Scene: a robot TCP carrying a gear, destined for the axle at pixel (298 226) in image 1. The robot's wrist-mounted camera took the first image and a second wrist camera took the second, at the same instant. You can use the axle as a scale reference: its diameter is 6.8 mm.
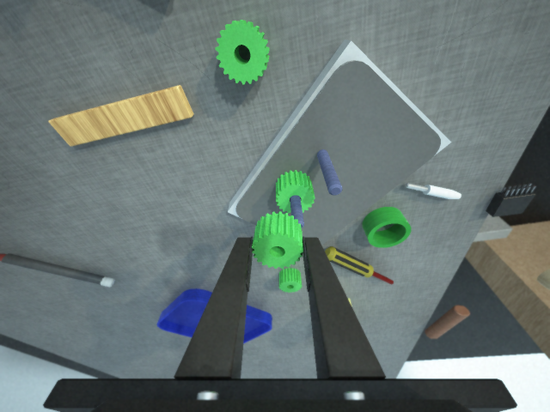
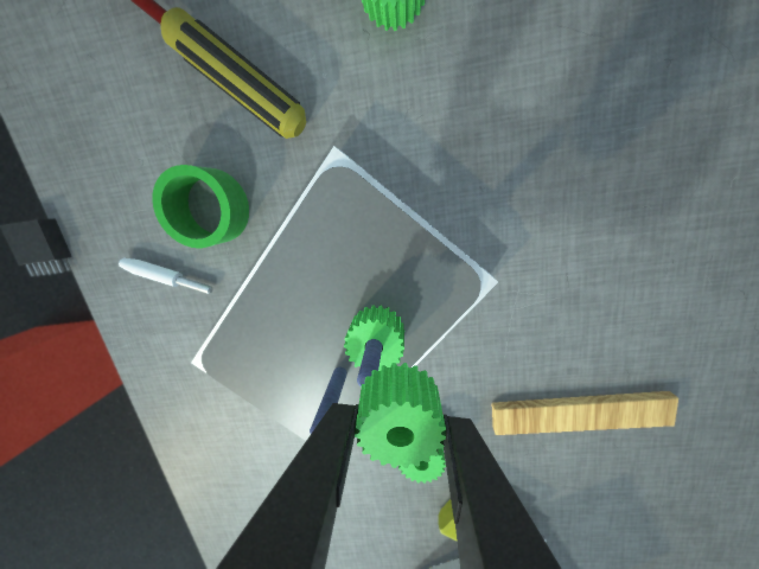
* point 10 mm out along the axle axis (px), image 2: [362, 402]

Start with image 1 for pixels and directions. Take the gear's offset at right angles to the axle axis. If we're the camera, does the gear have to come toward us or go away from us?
away from us

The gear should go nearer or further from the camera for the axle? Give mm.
Further, 1.6 mm.

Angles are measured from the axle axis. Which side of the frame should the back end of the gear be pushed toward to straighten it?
Right

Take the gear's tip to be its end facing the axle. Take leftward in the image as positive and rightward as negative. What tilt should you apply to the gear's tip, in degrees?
2°
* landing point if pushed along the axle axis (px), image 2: [399, 388]
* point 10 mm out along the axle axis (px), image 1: [299, 240]

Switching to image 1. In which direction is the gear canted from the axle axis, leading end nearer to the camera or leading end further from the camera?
further

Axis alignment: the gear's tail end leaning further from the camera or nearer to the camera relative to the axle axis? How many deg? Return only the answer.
5 degrees nearer
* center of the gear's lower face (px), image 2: [399, 394]
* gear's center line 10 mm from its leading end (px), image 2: [399, 419]
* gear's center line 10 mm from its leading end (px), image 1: [277, 243]
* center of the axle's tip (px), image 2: [366, 382]
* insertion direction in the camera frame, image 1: [0.00, -0.64, 0.77]
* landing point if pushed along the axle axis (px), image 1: [278, 225]
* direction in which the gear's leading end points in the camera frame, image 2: [0.04, -0.38, 0.92]
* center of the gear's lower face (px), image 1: [278, 230]

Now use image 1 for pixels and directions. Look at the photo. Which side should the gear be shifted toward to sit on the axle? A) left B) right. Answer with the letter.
B
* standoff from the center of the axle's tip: 3.3 mm
